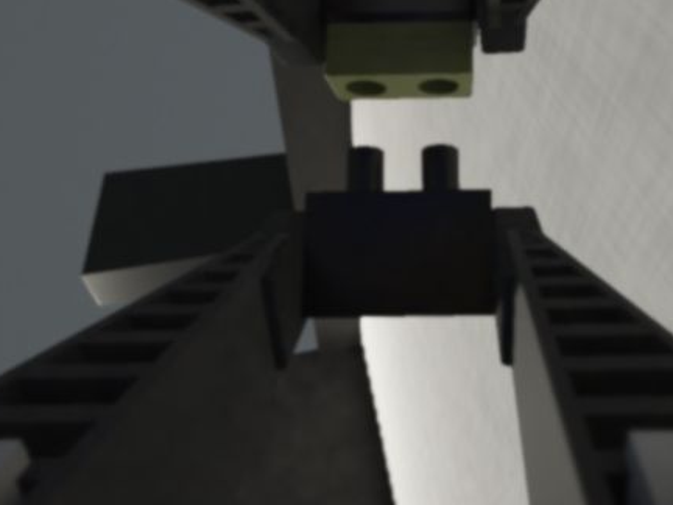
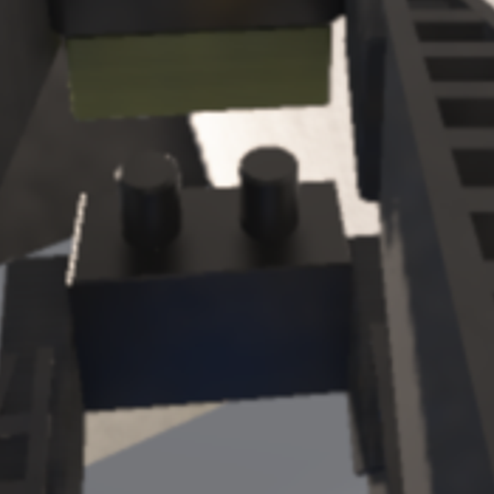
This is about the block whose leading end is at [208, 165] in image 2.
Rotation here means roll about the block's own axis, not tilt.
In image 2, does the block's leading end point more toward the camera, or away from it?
Toward

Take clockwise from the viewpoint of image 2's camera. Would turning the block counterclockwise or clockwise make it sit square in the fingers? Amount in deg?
0°
